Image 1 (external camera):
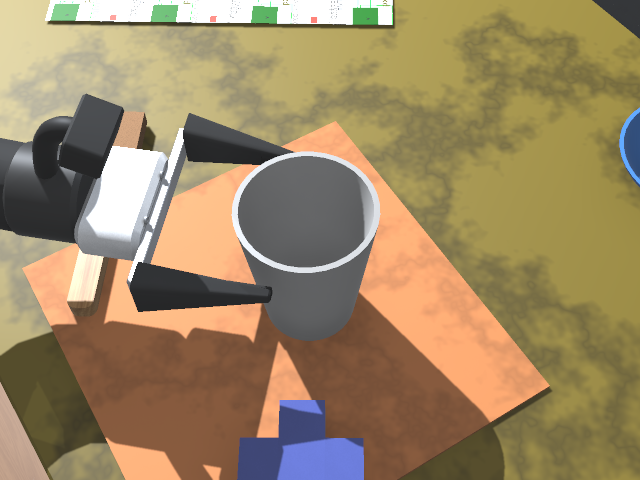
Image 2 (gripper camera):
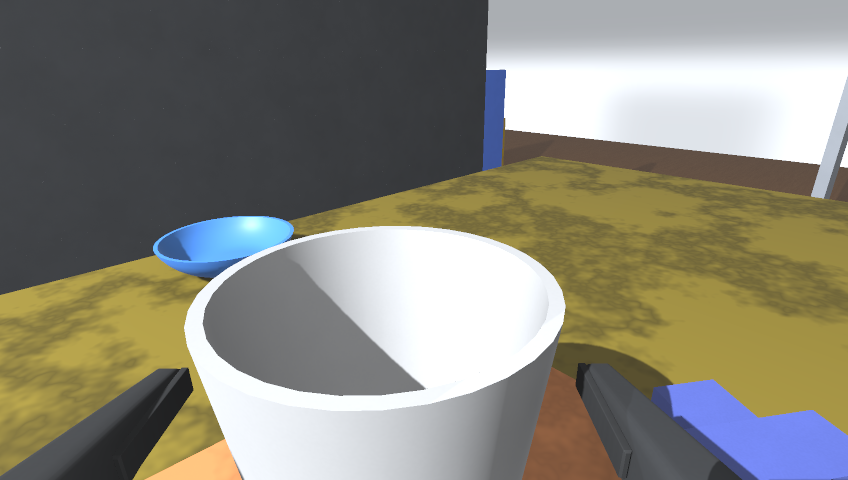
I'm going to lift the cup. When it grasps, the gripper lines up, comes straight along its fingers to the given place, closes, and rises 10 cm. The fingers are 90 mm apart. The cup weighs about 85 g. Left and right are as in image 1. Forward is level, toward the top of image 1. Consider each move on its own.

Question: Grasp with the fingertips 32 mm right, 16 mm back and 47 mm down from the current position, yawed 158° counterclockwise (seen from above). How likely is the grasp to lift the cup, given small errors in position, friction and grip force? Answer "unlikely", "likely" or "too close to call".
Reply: unlikely

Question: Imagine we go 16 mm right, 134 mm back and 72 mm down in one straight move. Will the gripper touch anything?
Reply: Yes.

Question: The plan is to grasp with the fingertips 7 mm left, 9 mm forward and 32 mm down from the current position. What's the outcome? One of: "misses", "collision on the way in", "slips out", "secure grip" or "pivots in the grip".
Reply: slips out

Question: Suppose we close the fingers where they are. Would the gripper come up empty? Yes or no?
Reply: No

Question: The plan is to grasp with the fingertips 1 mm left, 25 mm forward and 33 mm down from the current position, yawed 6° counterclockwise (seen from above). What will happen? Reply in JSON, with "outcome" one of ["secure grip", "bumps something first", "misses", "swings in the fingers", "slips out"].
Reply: {"outcome": "bumps something first"}

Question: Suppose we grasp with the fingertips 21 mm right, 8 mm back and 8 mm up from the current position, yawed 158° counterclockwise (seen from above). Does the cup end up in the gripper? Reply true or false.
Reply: true

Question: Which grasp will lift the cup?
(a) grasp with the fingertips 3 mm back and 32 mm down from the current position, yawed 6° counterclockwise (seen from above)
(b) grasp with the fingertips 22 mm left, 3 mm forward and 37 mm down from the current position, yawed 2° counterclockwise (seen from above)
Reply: (a)

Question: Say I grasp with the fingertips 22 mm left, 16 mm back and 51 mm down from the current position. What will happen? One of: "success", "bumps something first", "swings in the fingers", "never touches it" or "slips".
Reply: bumps something first
